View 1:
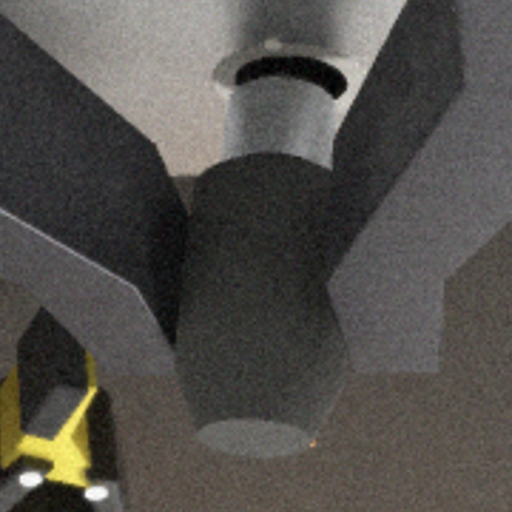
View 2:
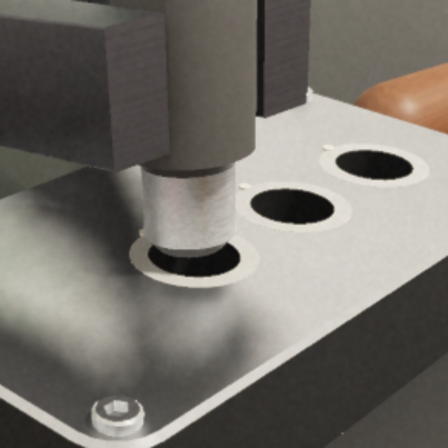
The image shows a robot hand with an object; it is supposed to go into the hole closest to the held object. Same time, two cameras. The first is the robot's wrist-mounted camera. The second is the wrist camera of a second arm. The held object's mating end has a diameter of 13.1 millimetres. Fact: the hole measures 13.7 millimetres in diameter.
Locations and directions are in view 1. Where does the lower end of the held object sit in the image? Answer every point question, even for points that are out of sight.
(283, 95)

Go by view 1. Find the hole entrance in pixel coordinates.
(291, 82)

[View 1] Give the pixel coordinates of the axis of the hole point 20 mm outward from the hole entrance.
(280, 237)

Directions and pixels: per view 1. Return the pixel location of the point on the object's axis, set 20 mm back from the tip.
(269, 243)

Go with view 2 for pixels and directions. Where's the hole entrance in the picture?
(194, 255)

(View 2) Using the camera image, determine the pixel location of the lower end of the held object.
(190, 244)

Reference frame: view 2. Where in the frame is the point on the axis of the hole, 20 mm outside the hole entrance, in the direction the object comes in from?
(203, 119)

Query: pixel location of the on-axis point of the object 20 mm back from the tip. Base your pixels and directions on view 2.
(186, 103)

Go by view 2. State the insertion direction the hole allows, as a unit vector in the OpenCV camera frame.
[-0.03, 0.78, 0.63]

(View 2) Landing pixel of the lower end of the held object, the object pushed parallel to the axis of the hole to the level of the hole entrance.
(189, 256)

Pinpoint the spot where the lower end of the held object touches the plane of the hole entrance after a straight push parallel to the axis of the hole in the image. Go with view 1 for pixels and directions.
(284, 81)

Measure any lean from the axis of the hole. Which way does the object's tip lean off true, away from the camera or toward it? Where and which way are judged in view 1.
Away

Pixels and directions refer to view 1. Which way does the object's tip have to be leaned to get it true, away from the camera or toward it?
Toward

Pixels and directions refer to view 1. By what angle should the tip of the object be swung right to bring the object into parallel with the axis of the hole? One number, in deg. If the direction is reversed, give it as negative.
-1

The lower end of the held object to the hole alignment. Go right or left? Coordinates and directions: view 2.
right
